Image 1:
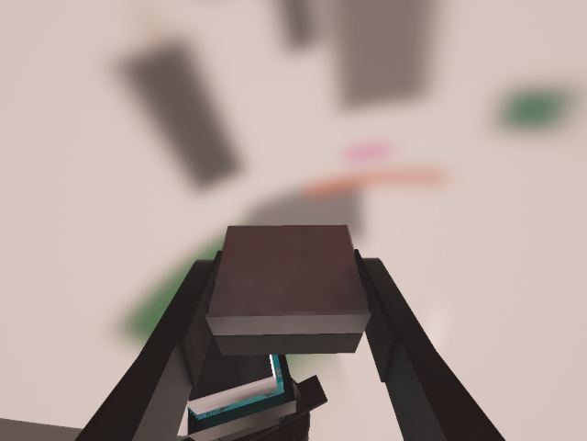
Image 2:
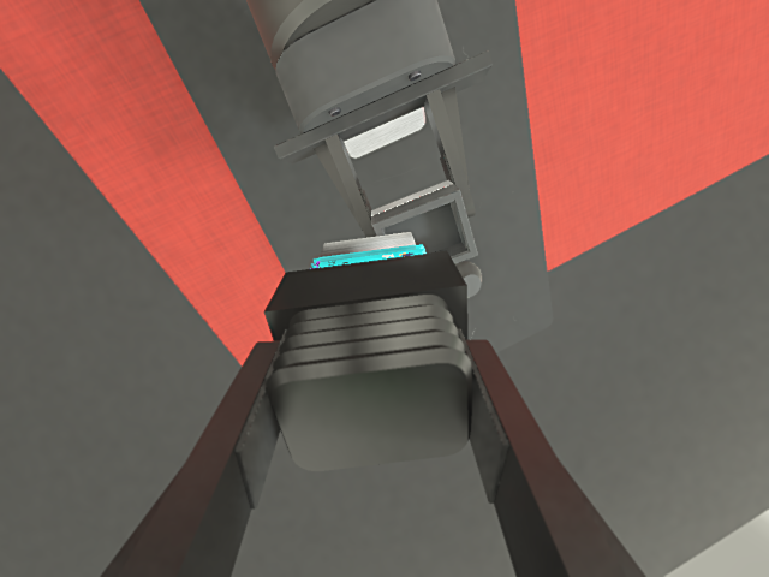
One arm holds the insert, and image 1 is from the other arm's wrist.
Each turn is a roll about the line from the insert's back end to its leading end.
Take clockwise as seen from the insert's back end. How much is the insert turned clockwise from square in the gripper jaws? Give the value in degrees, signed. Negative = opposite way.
-8.0
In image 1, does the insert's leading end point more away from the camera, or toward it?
Toward
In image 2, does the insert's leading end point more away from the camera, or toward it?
Away
